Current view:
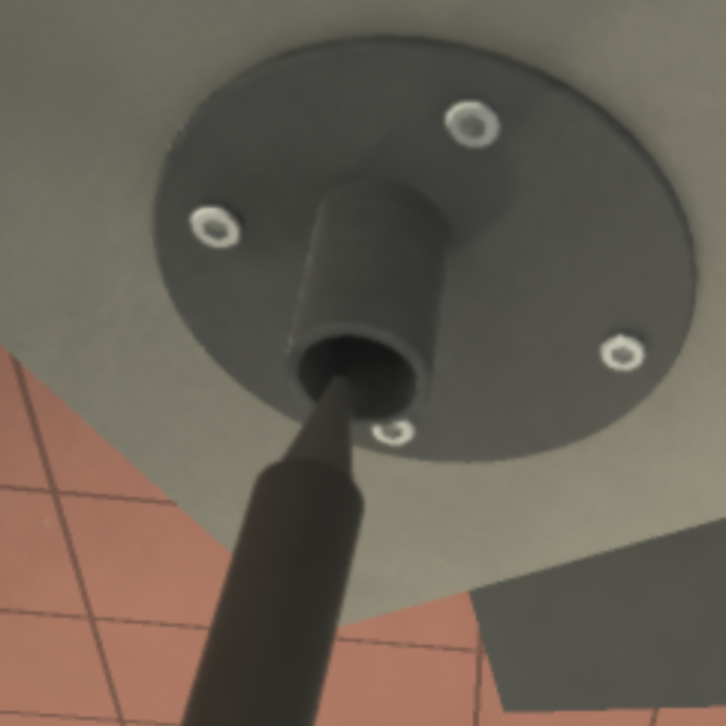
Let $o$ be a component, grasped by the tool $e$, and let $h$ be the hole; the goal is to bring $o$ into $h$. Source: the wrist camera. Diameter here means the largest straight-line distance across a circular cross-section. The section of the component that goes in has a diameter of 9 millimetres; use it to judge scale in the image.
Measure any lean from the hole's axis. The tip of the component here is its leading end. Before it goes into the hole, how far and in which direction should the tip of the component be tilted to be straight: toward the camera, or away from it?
6.4° toward the camera
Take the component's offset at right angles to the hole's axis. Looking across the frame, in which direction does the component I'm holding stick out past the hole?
To the left.
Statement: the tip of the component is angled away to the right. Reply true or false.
true
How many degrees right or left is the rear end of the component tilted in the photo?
2.6° left.
